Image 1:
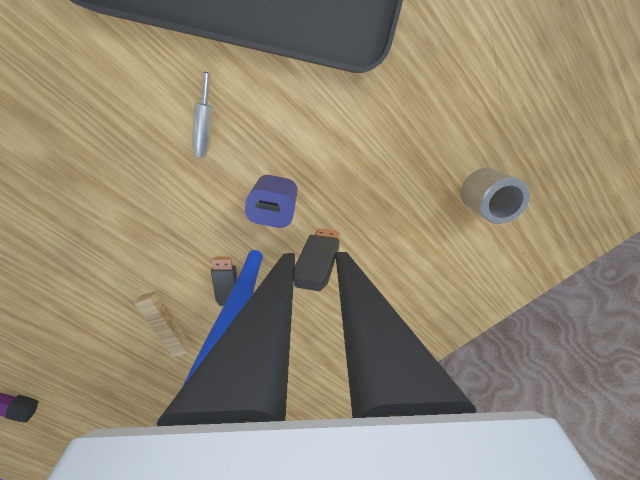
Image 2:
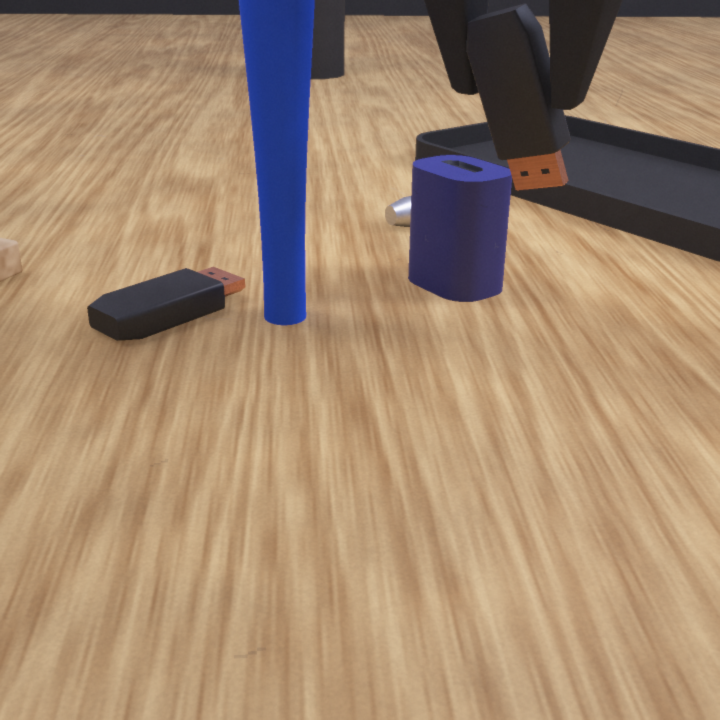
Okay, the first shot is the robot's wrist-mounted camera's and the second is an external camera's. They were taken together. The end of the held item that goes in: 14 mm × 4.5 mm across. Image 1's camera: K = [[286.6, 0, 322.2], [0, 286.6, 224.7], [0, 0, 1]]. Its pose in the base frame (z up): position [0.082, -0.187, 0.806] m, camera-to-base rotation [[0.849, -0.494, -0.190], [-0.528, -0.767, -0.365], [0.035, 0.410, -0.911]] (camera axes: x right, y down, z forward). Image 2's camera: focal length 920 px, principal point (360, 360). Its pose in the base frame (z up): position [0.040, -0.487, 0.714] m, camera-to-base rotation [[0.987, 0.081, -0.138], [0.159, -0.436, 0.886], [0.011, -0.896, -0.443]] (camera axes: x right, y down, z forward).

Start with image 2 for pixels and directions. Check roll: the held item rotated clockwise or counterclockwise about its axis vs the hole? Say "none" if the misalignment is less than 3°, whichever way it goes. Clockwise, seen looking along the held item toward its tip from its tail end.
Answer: counterclockwise

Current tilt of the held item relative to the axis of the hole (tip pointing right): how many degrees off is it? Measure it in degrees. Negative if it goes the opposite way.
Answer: 20

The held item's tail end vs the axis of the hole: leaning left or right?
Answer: left

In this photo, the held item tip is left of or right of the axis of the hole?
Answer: right

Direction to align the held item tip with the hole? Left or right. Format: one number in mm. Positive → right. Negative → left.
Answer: -21.6

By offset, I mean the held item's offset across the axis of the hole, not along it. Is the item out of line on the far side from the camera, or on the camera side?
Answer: On the camera side, 31.9 mm.

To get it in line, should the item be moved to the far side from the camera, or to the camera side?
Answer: To the far side from the camera, 31.9 mm.
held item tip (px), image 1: (327, 231)
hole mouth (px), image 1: (267, 205)
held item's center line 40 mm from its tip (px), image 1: (309, 280)
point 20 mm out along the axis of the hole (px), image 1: (262, 219)
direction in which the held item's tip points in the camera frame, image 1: [0.25, -0.58, 0.78]
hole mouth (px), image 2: (463, 165)
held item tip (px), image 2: (543, 184)
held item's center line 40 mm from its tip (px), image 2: (500, 26)
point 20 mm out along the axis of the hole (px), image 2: (468, 94)
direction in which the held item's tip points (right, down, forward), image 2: [0.34, 0.86, 0.39]
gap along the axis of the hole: 4.2 mm
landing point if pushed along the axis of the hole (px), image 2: (542, 201)
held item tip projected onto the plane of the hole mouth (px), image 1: (327, 228)
